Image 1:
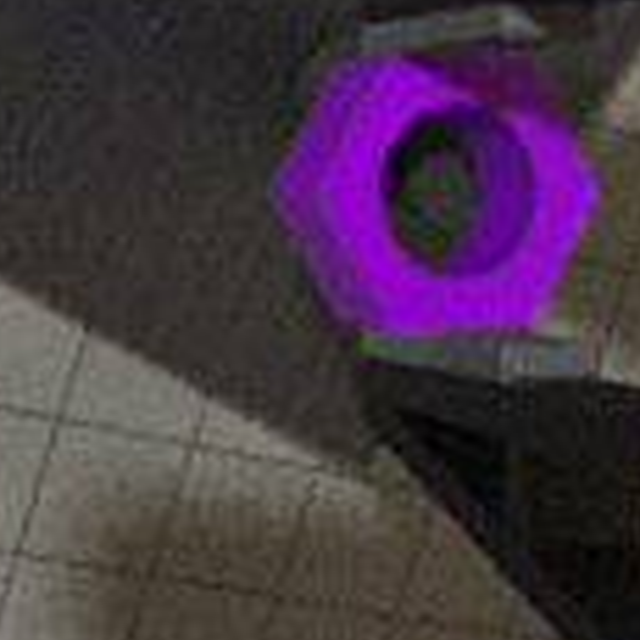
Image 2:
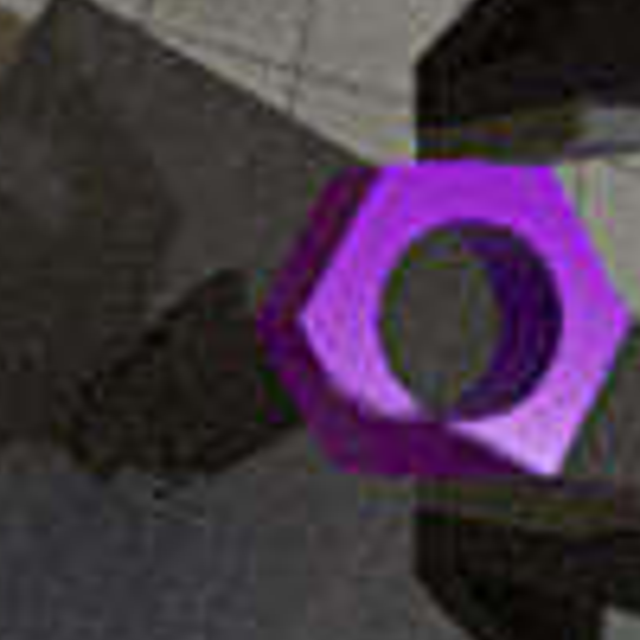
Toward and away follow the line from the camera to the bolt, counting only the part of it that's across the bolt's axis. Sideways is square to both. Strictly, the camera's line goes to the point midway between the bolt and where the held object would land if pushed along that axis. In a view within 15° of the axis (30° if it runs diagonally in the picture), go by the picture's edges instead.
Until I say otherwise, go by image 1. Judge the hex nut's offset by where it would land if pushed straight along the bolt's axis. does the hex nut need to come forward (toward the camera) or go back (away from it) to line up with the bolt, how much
back, 7 mm
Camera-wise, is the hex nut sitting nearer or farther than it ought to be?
nearer
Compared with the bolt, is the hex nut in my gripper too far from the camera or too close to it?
It's too close to the camera.
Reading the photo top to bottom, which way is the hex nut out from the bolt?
Toward the bottom
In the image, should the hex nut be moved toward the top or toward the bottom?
Top
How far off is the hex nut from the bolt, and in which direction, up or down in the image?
4 mm down
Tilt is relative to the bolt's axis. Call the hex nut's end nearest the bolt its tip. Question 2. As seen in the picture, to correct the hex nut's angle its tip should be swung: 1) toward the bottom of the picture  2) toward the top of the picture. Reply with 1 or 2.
2
